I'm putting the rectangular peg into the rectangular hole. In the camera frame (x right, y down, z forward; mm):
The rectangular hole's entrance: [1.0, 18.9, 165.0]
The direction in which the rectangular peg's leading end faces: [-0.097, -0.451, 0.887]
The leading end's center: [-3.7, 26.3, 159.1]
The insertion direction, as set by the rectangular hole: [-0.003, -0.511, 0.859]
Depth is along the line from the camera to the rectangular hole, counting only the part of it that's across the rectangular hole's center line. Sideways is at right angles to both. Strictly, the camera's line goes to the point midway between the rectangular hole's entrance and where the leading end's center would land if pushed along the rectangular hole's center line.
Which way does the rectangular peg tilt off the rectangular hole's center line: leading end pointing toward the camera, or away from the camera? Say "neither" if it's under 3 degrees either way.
away

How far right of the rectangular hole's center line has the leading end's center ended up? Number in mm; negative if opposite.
-4.8

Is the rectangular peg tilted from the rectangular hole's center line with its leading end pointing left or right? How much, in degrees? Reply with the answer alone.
5 degrees left

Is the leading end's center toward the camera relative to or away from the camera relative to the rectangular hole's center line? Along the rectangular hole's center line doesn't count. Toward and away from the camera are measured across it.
away
